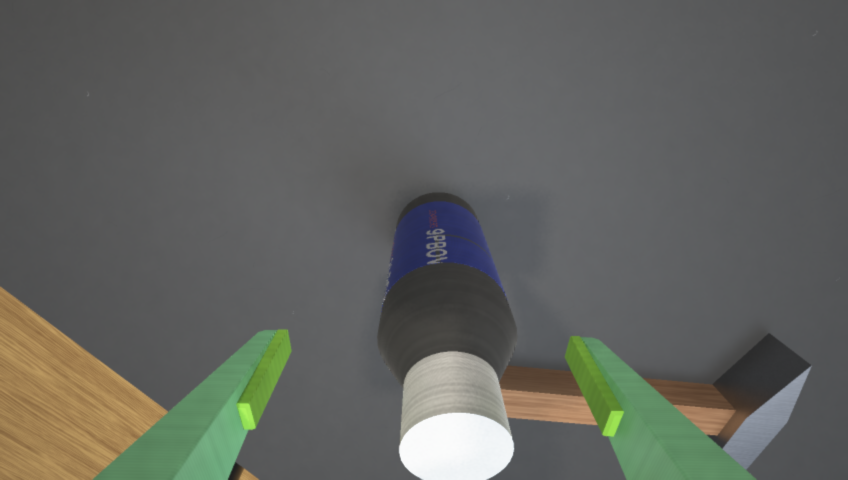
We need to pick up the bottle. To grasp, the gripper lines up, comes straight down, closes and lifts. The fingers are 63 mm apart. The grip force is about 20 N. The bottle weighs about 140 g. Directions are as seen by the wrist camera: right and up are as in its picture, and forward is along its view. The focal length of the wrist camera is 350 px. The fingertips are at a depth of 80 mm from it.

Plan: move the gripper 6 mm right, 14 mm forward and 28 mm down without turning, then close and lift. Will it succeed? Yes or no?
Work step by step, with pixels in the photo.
Open fingertips: [333, 427] and [567, 431]
Their height above the table: 121 mm
Way in: clear.
The fingers overlap it by 8 mm from their tips.
Width at the pads: 27 mm
Once gripped, the pads press on it head-on.
Weight: about 140 g
Center of mass: [442, 285], 3 mm horizontally from the middle of where it's gripped
The pads can hold that.
Answer: Yes

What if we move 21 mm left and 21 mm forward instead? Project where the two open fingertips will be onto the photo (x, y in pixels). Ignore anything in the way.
[244, 318] and [462, 323]

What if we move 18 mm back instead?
[250, 369] and [608, 376]

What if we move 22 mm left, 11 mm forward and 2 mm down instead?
[222, 334] and [465, 340]

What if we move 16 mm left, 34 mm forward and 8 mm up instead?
[280, 284] and [474, 289]
